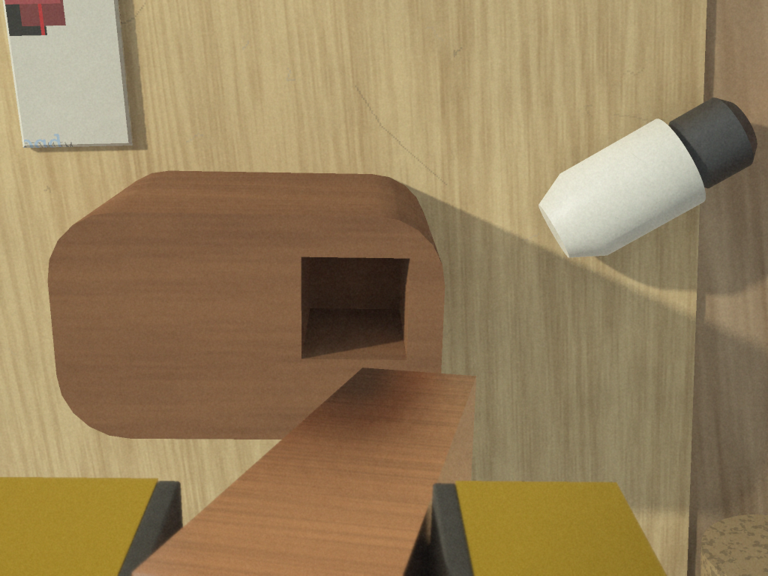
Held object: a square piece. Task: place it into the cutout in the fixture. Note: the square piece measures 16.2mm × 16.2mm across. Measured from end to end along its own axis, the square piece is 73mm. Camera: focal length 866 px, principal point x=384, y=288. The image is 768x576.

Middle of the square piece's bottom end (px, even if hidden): x=416, y=426
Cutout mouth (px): x=354, y=309
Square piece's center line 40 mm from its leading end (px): x=361, y=526
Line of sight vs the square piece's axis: 16.1°
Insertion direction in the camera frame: [-0.03, -0.29, 0.96]
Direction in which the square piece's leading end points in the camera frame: [0.17, -0.09, 0.98]
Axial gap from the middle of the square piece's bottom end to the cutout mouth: 29.8 mm
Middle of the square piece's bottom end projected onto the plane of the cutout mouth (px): x=405, y=352

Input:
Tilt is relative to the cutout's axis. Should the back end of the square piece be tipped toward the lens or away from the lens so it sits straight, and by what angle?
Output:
Away from the lens, 12.6°

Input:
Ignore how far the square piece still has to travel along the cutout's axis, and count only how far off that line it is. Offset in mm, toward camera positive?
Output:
-8.6 mm

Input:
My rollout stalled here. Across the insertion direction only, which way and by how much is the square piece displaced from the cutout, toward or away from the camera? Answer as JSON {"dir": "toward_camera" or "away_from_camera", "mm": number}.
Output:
{"dir": "away_from_camera", "mm": 8.6}

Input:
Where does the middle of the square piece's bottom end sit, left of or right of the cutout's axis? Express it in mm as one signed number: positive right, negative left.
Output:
8.3

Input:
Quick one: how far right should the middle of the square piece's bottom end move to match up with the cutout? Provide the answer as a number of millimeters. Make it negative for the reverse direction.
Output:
-8.3

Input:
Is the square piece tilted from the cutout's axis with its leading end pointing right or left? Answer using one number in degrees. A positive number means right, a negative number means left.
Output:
10.8

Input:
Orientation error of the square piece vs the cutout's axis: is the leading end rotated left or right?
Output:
Right
